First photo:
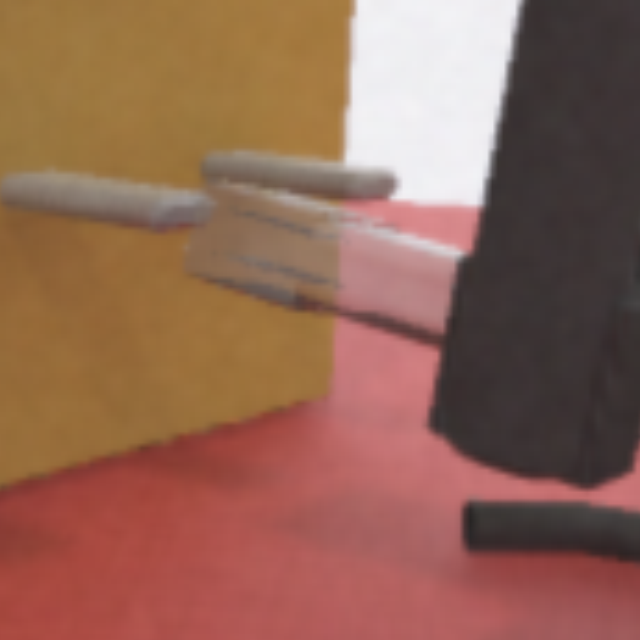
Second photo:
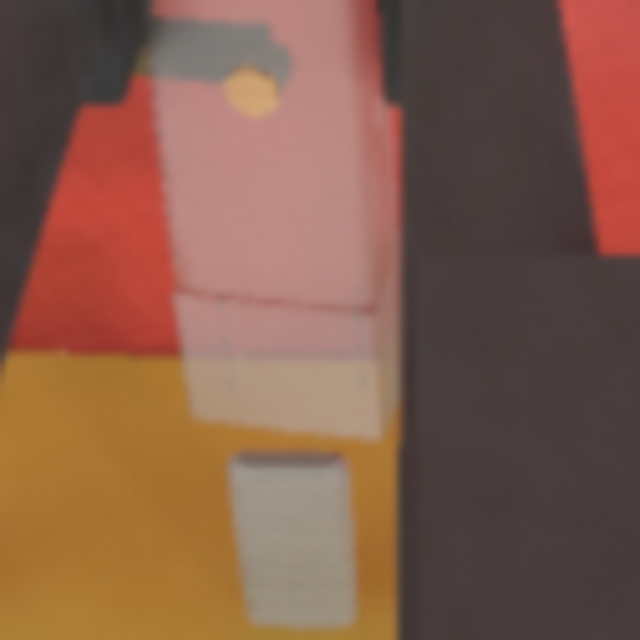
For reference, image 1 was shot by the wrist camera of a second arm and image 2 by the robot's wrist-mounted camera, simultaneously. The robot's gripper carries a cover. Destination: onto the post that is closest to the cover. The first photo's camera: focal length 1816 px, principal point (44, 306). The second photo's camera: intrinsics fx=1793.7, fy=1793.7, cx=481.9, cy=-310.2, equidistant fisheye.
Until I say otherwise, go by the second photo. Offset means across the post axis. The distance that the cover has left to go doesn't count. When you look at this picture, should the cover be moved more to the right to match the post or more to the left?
left
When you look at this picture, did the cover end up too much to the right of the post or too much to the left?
right
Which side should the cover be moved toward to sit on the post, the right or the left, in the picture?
left
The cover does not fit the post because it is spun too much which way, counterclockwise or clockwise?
clockwise
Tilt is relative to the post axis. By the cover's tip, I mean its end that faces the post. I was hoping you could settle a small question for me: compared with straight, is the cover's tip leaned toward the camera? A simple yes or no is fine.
Yes
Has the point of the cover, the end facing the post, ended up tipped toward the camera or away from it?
Toward the camera
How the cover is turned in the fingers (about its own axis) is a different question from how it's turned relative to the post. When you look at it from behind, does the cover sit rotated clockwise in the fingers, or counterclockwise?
clockwise
